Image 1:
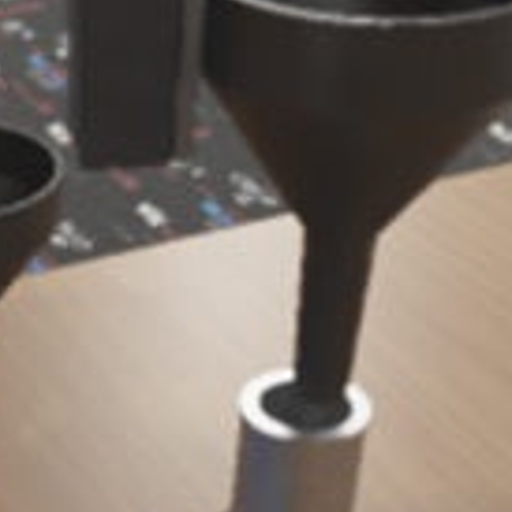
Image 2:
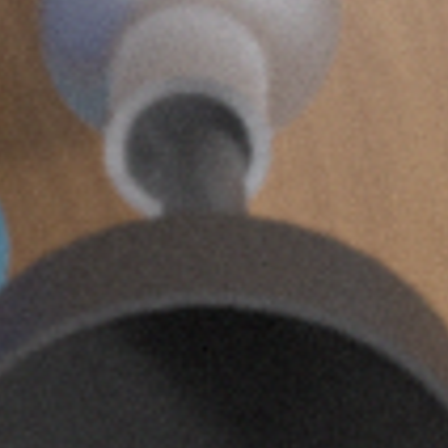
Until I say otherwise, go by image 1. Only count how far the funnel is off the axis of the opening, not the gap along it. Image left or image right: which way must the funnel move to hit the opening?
Image left
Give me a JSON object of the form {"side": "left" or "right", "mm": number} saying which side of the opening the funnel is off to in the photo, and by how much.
{"side": "right", "mm": 1.5}
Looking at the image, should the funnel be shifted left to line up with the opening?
Yes
